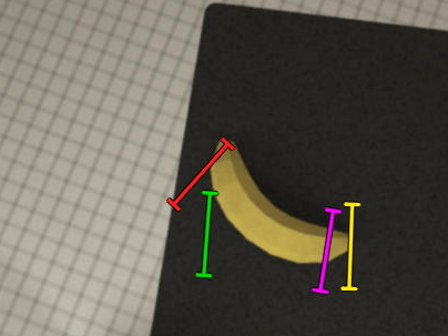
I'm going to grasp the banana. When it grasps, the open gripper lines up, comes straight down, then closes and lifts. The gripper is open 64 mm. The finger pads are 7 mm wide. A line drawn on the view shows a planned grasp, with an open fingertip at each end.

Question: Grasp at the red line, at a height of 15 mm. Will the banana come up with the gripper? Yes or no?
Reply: No
